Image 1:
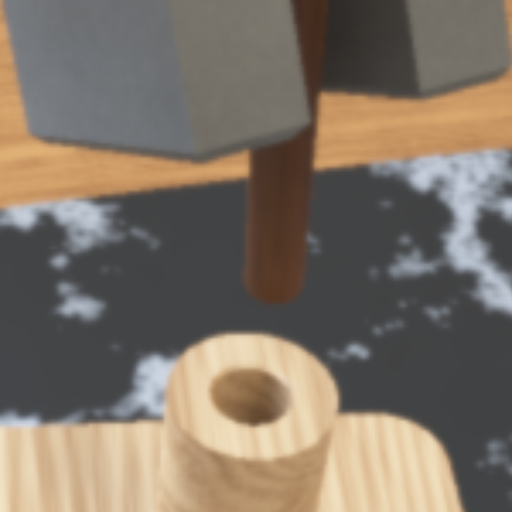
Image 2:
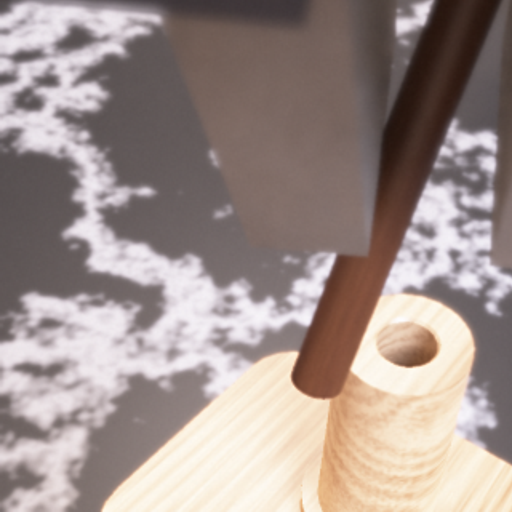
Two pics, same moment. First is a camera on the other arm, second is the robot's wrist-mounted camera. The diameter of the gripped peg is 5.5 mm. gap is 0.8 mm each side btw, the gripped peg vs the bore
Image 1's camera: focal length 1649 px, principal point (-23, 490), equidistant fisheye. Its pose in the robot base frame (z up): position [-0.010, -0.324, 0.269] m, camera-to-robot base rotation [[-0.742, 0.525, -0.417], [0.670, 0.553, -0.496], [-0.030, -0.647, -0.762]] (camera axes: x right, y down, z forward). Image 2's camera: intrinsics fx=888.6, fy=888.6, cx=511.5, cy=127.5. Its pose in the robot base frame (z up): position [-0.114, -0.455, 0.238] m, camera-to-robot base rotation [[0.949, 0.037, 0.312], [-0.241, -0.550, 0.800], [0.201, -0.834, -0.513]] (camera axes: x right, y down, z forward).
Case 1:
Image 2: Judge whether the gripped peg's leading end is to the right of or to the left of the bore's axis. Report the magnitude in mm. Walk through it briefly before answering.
Tip at (317, 380), bore at (407, 341)
Gap along the axis ≈ 2.4 mm
Pushed straight in, it lands at (315, 396)
Its miss has a component of 82.2 px to the left
Scale that way ≈ 9.28 px/mm
Offset = 82.2 / 9.28 = 8.9 mm
So: 8.9 mm left
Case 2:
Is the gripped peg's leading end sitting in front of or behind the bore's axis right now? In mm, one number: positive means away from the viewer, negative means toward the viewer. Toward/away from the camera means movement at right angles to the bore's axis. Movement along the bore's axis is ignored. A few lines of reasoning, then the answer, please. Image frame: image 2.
Image 2: tip at (317, 380), bore at (407, 341)
Image 1: tip at (274, 279), bore at (252, 394)
Let g be the gap along the axis, d the offset away from image 2's camera, and s the offset to the right in image 2
s ≈ -8.9 mm
In image 2 it looks -5.3 mm out along the axis: 0.7 g + 0.71 d + 0.04 s = -5.3
In image 1 it looks 10.9 mm out along the axis: 0.7 g - 0.54 d - 0.47 s = 10.9
Solving: g = 2.4 mm, d = -9.3 mm
So: -9.3
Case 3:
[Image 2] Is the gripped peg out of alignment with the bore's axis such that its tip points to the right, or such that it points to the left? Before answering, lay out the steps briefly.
Tip at (317, 380)
30 mm back along its center line: (417, 126)
If it were straight, that would be at (348, 136)
The difference has a component of 65.3 px to the right
At about 11.48 px/mm, that's 65.3 / 11.48 = 5.7 mm
Its back end leans asin(5.7 / 30) = 11° that way, so its tip points to the left
So: Left
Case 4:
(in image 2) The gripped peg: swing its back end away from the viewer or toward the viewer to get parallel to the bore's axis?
Toward
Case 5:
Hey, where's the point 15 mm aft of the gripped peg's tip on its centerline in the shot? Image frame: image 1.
(280, 182)
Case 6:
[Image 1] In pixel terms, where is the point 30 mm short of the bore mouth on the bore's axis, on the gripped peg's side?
(286, 123)
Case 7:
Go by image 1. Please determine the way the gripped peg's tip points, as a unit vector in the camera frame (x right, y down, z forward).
[0.12, 0.44, 0.89]
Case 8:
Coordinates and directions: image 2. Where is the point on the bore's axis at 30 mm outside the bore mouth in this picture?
(451, 120)
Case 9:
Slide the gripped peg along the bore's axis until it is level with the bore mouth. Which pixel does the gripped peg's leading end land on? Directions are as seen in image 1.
(271, 298)
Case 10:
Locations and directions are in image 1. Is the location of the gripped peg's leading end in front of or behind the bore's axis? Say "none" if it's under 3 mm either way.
Behind
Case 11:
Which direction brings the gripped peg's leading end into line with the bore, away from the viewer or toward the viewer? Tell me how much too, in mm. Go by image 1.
12.8 mm toward
